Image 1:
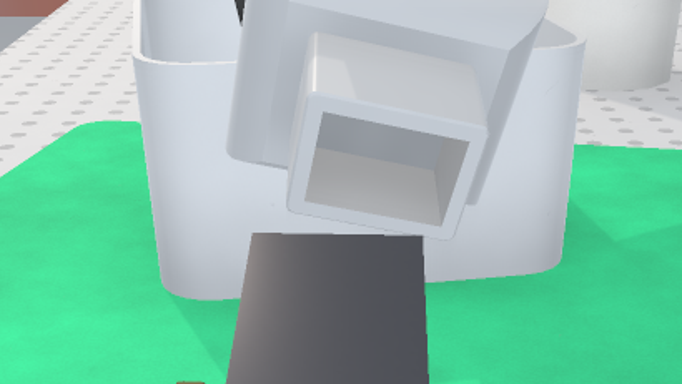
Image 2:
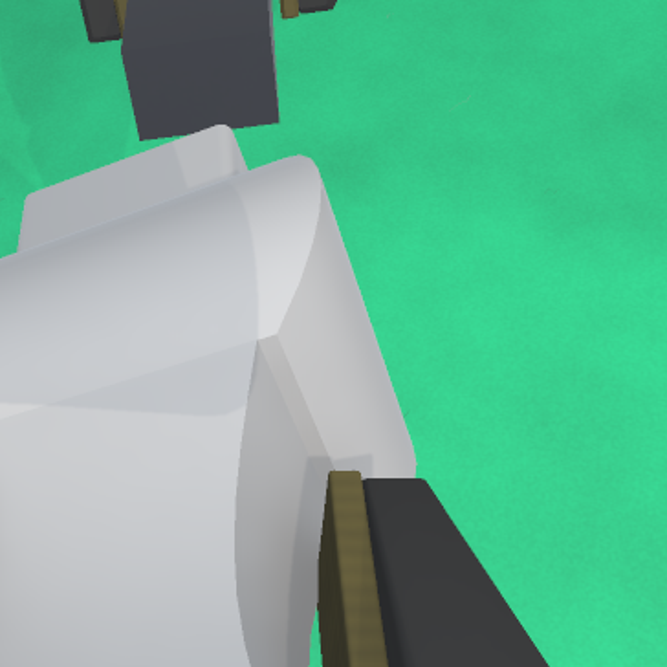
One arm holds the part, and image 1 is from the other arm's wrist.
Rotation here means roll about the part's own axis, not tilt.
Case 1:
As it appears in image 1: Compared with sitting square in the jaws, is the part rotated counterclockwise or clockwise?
clockwise
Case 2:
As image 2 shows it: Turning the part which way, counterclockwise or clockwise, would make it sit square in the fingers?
clockwise
